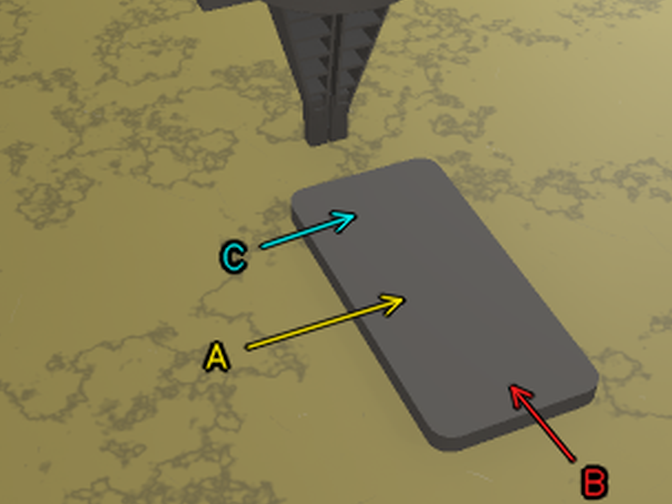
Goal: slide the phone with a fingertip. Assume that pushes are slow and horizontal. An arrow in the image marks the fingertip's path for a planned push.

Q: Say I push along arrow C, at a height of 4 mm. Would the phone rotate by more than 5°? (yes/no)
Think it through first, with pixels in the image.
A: The push goes from (262, 246) to (352, 216).
In the image, it goes mostly right.
The center of mass is at (433, 289).
The push's line passes above the center of mass.
Pushing right, above the center of mass, turns it clockwise.
Answer: yes
